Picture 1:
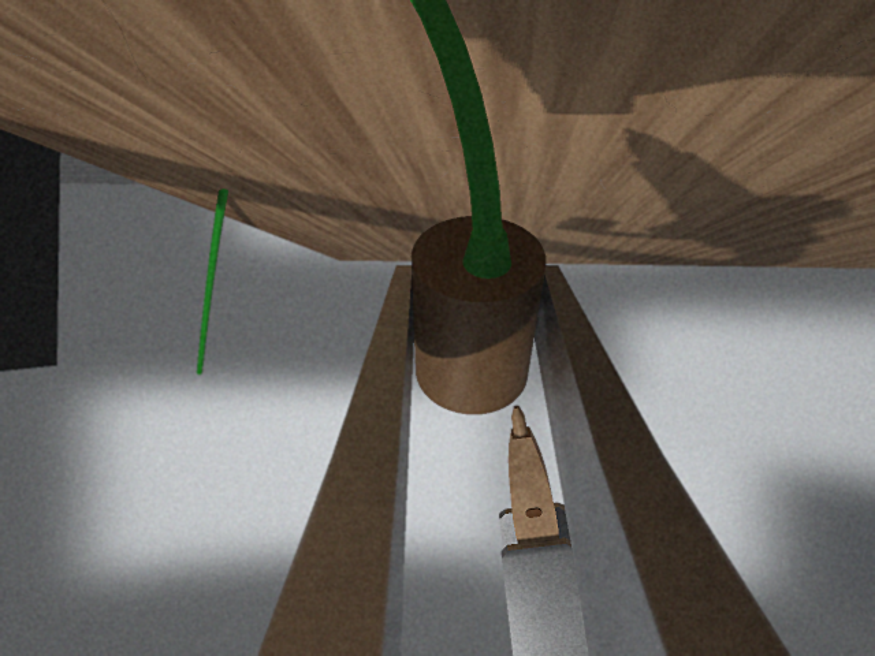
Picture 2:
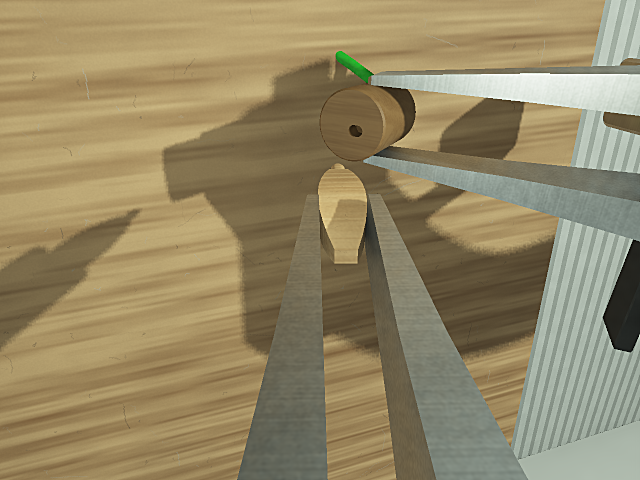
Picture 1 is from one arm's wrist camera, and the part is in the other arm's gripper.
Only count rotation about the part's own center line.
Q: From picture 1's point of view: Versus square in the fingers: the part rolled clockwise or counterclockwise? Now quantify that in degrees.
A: 0°
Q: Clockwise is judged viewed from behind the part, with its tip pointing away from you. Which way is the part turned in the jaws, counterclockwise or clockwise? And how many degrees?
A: 0°
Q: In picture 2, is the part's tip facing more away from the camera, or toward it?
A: away
